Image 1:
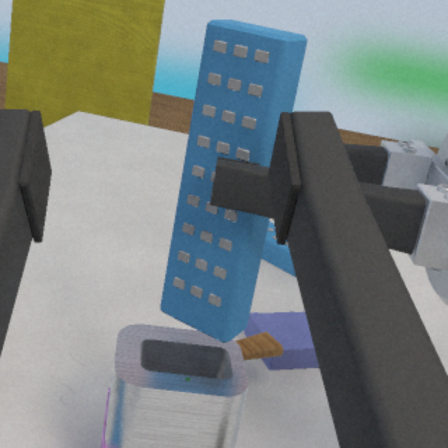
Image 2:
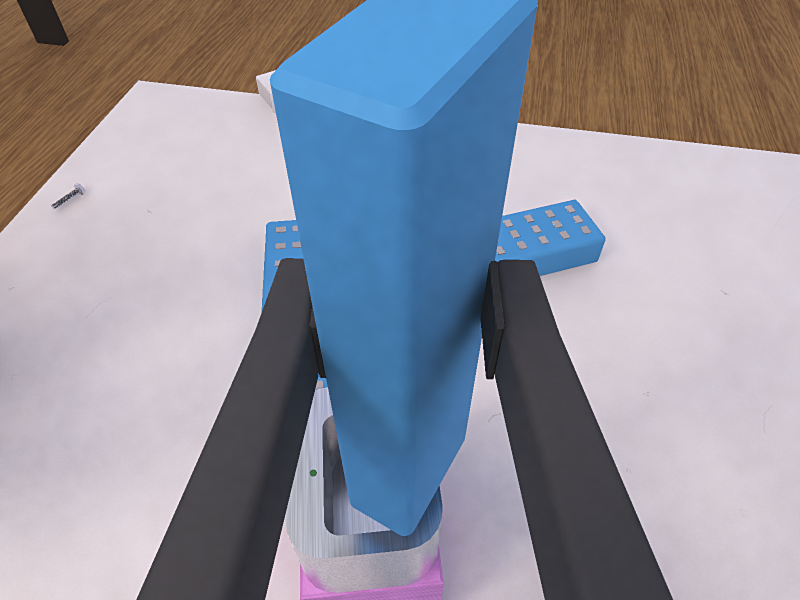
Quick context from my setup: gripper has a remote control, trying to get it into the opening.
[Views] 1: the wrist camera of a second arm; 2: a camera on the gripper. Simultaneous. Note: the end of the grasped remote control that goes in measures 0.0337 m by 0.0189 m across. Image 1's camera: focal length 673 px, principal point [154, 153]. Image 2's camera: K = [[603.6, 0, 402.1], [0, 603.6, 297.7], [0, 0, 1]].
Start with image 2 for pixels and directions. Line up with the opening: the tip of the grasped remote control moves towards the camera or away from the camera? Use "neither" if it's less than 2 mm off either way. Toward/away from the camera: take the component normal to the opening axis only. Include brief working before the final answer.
Image 2: lower end at [409, 468], opening at [361, 468]
Image 1: lower end at [202, 320], opening at [186, 358]
Let g be the gap along the axis, d the offset away from image 2's camera, and s the offset to the right in image 2
s ≈ 13.3 mm
In image 2 it looks -1.9 mm out along the axis: 0.42 g + 0.91 d - 0.08 s = -1.9
In image 1 it looks 16.3 mm out along the axis: 0.83 g - 0.07 d + 0.55 s = 16.3
Solving: g = 10.3 mm, d = -5.7 mm
=> away

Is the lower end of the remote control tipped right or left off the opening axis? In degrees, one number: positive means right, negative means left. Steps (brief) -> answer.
Lower end at [409, 468]
50 mm back along its center line: [410, 366]
If it were straight, that would be at [410, 364]
The difference has a component of 0.5 px left
At about 4.85 px/mm, that's 0.5 / 4.85 = 0.1 mm
Its upper end leans asin(0.1 / 50) = 0° that way
=> 0

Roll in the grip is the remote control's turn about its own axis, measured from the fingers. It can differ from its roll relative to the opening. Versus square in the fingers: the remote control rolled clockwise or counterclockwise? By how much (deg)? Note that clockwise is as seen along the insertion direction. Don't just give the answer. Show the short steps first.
Across its lower end, its midline runs from [383, 454] to [435, 482]
Square in the fingers, that would run from [379, 468] to [438, 468]
So it's rolled about 29° clockwise
=> 29° clockwise

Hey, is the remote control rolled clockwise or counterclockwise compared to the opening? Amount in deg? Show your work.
Across its lower end, its midline runs from [383, 454] to [435, 482]
Matched to the opening, that would run from [379, 471] to [438, 465]
So it's rolled about 36° clockwise
=> 36° clockwise
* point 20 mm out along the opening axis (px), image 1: [193, 314]
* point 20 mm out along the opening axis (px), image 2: [357, 436]
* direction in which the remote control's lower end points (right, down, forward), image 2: [0.00, 0.64, 0.77]
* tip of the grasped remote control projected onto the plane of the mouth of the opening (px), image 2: [408, 484]
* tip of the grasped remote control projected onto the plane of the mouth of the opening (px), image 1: [198, 341]

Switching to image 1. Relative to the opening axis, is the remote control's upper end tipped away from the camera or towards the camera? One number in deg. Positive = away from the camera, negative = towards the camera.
0
